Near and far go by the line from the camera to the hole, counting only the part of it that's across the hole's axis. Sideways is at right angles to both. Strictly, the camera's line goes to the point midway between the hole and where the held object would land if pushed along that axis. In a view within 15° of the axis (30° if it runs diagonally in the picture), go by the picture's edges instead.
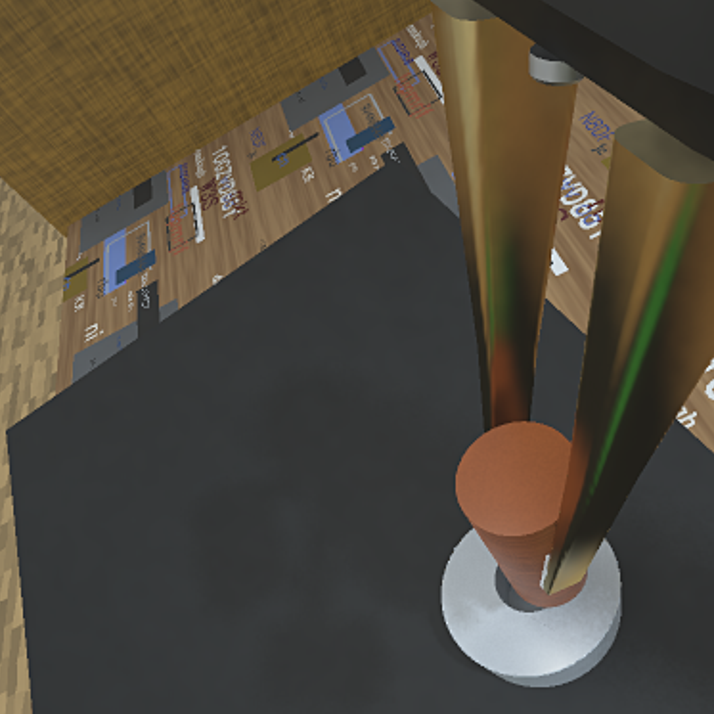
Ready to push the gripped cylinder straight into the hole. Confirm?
No. Tilt the gripped cylinder's top 4° farther from the camera, pivoting on its lower end. Move the gripped cylinder 0.0076 m left and 0.0051 m farther from the camera. Then push it straight in.
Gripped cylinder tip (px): (548, 569)
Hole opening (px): (530, 576)
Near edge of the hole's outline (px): (544, 608)
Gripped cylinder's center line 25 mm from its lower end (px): (540, 547)
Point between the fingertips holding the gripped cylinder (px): (532, 537)
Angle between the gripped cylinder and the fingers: 16°
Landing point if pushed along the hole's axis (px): (552, 579)
